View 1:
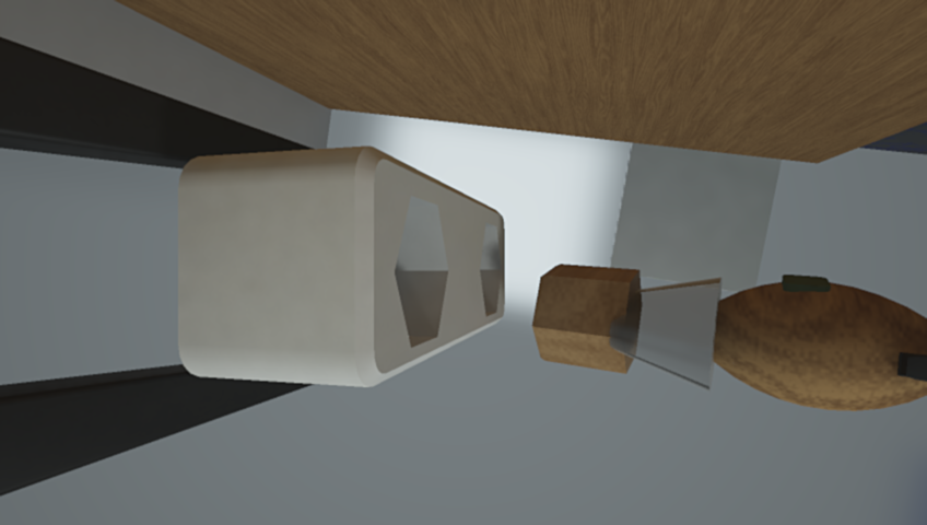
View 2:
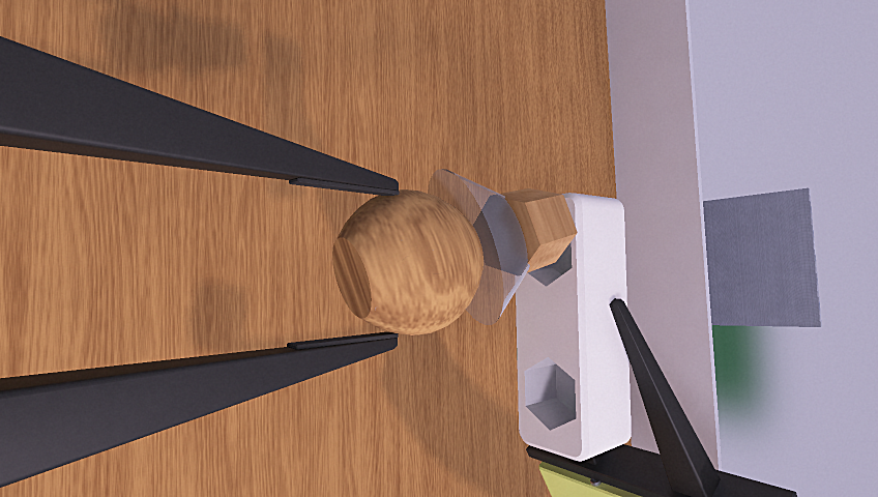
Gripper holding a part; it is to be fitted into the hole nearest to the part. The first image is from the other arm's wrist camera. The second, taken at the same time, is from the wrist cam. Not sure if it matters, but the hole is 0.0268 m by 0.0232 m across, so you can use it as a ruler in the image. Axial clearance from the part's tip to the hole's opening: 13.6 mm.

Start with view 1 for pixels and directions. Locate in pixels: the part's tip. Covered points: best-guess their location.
[548, 310]
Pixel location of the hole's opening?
[491, 269]
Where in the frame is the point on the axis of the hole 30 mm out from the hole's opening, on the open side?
[612, 269]
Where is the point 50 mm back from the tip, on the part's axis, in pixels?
[762, 335]
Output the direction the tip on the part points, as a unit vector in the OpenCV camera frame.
[-0.89, -0.08, 0.45]
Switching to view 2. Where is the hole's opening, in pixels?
[545, 250]
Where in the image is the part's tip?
[544, 224]
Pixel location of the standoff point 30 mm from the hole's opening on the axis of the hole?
[487, 249]
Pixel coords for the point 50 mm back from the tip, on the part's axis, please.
[440, 253]
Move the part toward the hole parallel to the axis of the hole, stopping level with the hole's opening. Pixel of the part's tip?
[569, 226]
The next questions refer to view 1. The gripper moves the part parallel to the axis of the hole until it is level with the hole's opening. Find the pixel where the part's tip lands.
[497, 309]
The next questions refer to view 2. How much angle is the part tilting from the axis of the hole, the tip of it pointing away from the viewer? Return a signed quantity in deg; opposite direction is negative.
5
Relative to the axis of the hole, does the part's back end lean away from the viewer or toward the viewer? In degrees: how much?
Toward, 5°
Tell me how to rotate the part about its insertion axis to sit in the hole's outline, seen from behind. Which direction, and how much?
Clockwise, 13 degrees
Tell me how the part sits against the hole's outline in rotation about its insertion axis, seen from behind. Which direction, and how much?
Counterclockwise, 13 degrees
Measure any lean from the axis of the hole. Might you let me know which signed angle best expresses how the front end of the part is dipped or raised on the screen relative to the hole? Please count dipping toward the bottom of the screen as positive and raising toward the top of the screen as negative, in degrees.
-11°
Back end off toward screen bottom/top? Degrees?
Toward screen bottom, 11°
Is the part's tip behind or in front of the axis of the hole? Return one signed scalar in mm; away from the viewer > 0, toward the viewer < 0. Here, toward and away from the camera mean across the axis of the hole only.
-10
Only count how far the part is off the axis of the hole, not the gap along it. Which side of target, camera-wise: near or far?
Near.
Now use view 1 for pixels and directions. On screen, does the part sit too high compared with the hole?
No
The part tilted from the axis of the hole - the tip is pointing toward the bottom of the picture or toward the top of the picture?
Up
